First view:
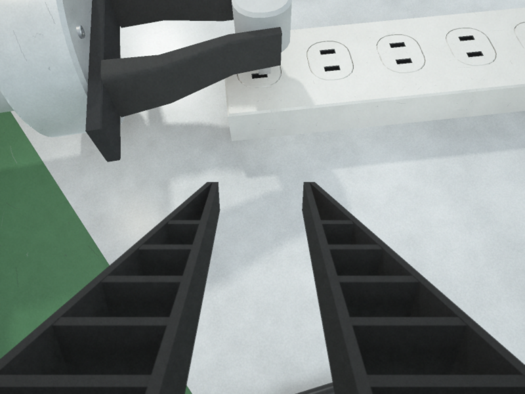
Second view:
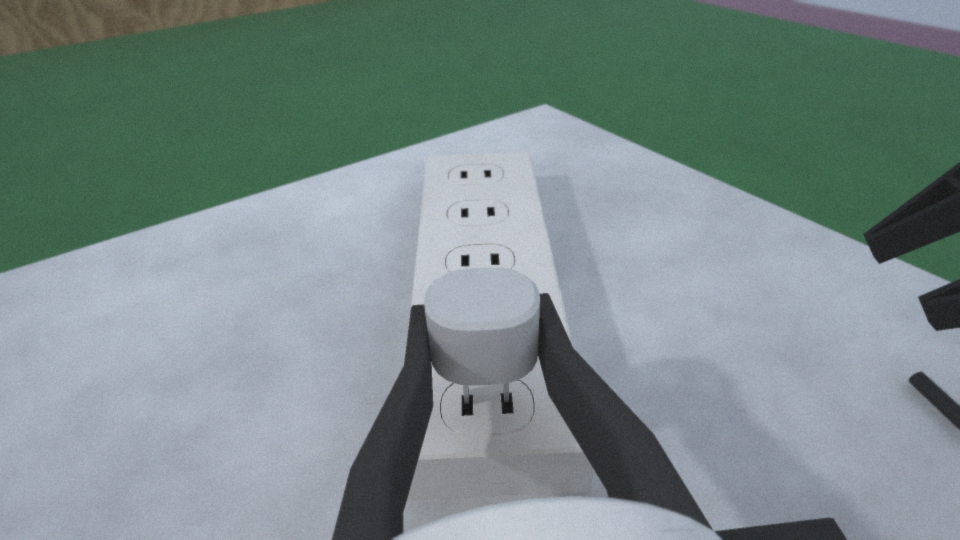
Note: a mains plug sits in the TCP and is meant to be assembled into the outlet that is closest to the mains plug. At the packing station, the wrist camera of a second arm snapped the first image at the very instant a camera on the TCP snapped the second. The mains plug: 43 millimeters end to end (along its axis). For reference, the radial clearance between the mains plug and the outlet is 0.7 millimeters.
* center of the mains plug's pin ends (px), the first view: [263, 65]
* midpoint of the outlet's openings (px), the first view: [258, 67]
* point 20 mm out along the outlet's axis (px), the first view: [256, 36]
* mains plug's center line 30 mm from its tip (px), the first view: [261, 16]
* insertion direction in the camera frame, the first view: [0.03, 0.46, 0.89]
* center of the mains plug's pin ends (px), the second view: [486, 395]
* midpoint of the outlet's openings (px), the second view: [487, 404]
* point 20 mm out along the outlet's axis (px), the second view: [485, 359]
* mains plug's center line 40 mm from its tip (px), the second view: [482, 300]
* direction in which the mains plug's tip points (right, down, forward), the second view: [0.03, 0.79, 0.61]
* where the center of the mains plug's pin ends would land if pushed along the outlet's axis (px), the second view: [486, 397]
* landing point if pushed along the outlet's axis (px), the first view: [263, 66]

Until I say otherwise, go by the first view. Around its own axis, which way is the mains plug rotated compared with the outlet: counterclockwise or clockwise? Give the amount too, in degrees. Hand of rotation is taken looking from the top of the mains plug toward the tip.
0.0°

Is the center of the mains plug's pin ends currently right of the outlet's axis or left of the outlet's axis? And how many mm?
right, 2.7 mm

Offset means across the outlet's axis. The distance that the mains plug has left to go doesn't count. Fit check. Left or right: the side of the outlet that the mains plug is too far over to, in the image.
Right

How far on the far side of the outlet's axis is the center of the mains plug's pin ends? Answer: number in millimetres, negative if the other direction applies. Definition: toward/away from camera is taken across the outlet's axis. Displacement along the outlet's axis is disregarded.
0.3

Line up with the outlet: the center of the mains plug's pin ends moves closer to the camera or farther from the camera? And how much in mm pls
closer, 0.3 mm

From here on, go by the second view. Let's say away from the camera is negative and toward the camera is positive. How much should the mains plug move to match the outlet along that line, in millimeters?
+2.7 mm

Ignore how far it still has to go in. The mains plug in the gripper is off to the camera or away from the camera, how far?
Away from the camera, 2.7 mm.
